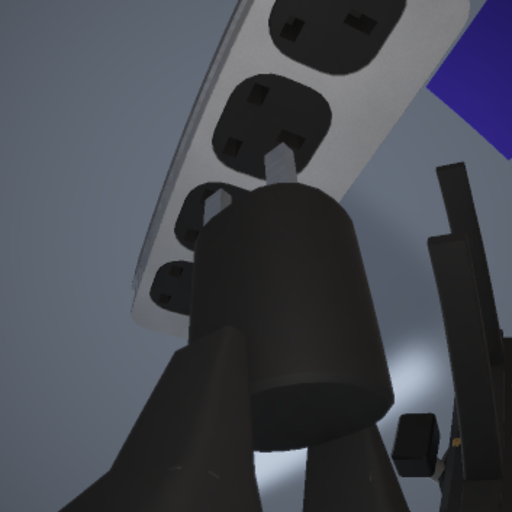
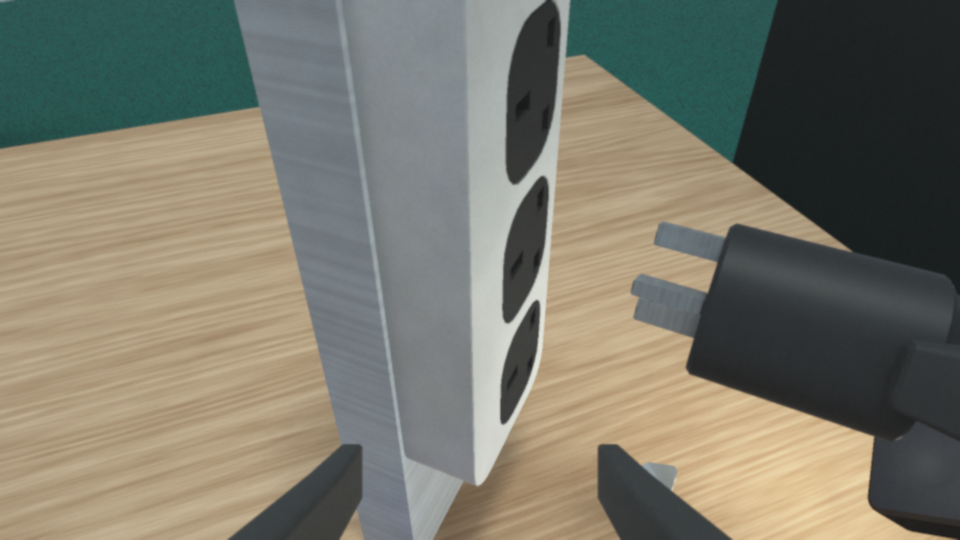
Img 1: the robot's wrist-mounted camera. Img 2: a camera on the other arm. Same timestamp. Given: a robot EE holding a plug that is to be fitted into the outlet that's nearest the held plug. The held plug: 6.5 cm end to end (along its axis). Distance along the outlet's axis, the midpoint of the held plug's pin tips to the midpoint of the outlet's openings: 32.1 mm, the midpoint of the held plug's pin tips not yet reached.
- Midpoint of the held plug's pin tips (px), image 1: (270, 194)
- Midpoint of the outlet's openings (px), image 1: (270, 131)
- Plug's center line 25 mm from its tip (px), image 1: (275, 262)
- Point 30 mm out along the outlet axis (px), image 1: (272, 187)
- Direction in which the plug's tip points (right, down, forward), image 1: [-0.08, -0.73, 0.68]
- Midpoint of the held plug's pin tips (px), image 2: (640, 277)
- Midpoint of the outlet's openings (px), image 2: (526, 250)
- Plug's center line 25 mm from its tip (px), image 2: (737, 305)
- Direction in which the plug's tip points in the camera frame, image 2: [-0.89, -0.28, 0.35]
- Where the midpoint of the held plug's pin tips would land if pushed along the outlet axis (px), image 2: (526, 247)
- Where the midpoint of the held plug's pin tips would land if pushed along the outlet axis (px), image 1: (269, 134)
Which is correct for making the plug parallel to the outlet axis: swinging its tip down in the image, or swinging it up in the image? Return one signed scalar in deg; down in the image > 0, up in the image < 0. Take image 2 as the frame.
2
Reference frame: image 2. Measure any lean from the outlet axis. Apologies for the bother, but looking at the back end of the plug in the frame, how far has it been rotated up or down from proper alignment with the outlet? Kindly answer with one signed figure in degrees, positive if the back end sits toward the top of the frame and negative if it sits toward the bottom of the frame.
-2°
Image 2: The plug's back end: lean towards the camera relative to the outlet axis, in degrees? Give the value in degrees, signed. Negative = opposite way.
2
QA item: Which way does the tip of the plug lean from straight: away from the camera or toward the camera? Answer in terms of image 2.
The tip leans 2° away from the camera.
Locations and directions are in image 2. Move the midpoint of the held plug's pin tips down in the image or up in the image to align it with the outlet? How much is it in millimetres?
0.9 mm down
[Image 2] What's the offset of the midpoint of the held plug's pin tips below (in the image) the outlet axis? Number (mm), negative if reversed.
-0.9
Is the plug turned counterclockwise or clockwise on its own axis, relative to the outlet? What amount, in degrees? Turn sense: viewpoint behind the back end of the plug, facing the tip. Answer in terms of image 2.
25 degrees clockwise
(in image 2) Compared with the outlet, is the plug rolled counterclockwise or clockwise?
Clockwise
